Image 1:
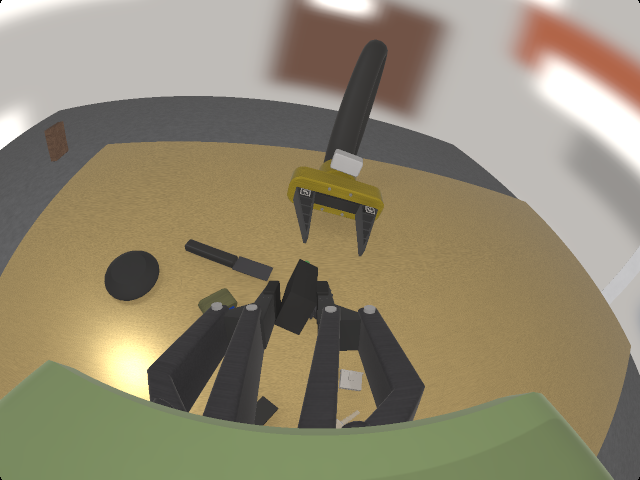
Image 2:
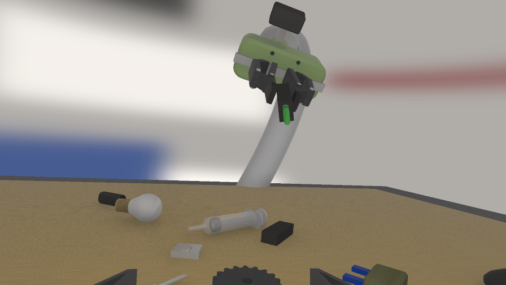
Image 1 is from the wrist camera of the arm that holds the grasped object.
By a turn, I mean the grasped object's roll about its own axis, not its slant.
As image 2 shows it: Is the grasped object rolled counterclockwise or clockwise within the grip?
Counterclockwise
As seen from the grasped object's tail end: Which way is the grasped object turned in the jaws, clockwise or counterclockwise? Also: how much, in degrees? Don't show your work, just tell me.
Clockwise, 27 degrees
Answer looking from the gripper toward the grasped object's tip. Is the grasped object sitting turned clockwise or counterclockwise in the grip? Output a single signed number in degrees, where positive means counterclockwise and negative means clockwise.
-27
